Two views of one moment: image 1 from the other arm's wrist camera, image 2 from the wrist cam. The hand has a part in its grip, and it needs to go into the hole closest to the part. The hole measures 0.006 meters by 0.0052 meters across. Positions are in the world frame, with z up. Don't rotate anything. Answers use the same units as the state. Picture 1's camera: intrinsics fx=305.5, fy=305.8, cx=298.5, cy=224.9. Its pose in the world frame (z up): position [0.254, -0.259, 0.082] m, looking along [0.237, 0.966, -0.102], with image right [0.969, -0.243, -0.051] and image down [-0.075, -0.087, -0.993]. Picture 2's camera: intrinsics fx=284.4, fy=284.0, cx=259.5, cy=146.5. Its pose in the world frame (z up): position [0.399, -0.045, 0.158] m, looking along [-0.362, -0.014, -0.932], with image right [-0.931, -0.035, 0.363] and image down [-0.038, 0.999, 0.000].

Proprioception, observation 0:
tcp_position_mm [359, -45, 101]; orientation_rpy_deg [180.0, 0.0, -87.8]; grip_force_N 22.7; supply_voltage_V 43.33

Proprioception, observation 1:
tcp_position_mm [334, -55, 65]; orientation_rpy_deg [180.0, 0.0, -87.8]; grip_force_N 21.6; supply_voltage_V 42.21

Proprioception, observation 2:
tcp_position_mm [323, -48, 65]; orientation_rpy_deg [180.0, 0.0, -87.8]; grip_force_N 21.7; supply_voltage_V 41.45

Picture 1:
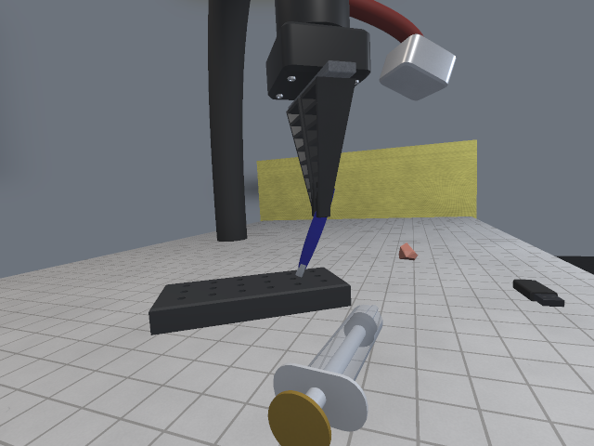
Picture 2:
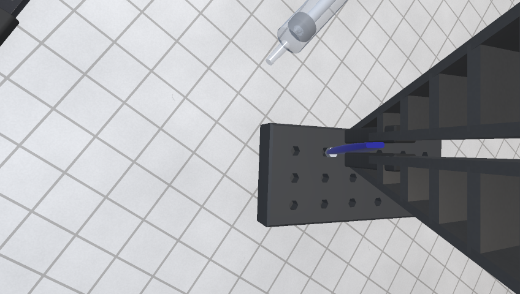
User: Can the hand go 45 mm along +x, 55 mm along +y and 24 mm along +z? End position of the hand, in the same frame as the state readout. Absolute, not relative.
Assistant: [368, 7, 89]
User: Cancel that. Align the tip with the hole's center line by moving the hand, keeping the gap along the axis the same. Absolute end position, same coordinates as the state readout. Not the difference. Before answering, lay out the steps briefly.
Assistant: Now at [323, -48, 65]
Move by [-1, 0, 0]
x: 323 - 1 = 322
y: -48 + 0 = -48
z: 65 + 0 = 65
So: [322, -48, 65]
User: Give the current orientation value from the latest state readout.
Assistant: [180.0, 0.0, -87.8]
